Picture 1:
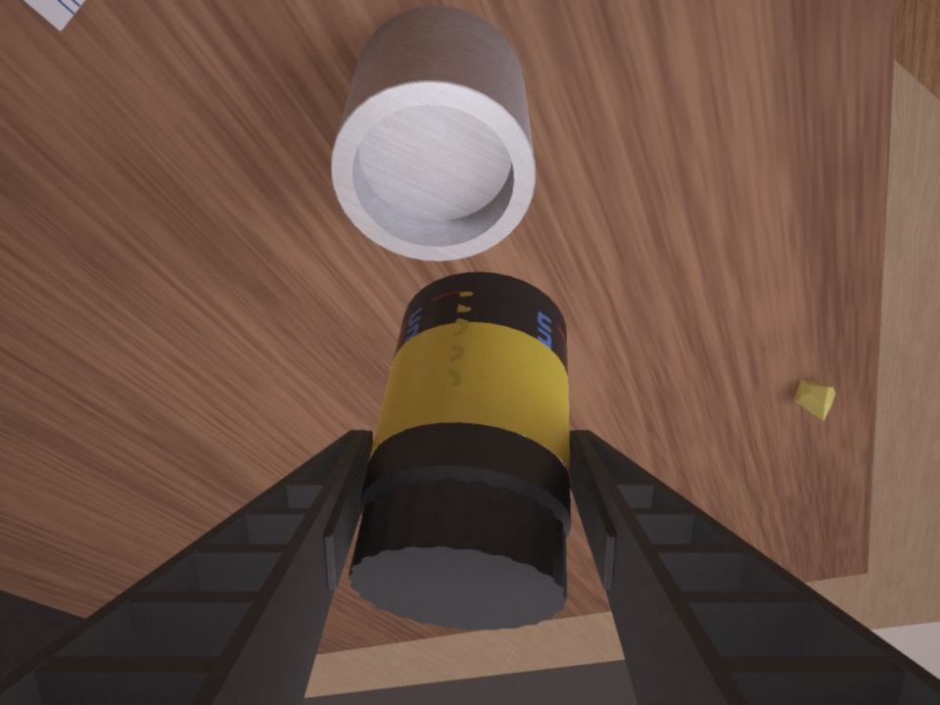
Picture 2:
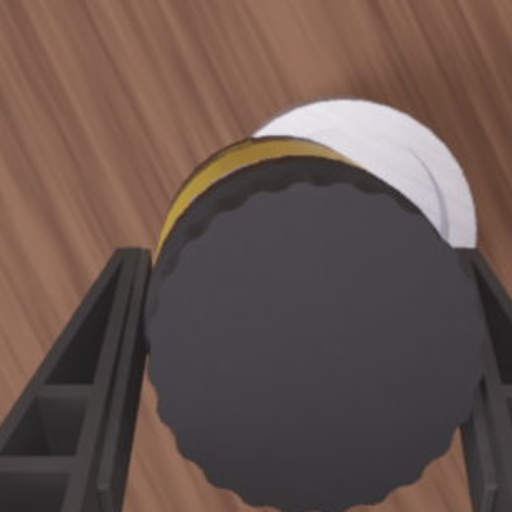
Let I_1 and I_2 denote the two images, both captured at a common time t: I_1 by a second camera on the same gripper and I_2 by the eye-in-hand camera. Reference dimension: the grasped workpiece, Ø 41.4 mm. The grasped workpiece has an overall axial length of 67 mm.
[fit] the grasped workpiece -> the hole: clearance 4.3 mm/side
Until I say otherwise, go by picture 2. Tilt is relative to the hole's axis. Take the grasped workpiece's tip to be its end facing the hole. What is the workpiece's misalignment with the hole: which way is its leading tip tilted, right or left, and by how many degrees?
Left, 5 degrees
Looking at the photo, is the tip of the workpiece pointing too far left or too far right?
It's pointing too far left.
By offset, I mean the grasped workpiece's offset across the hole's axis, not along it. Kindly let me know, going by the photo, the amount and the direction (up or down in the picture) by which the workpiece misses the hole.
Up, 5.9 mm
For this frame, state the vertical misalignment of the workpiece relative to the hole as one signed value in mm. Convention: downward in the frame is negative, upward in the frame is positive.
+5.9 mm
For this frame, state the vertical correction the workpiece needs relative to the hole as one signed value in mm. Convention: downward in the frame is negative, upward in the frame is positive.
-5.9 mm
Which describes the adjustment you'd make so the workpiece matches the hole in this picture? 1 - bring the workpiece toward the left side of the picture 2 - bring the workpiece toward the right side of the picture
2
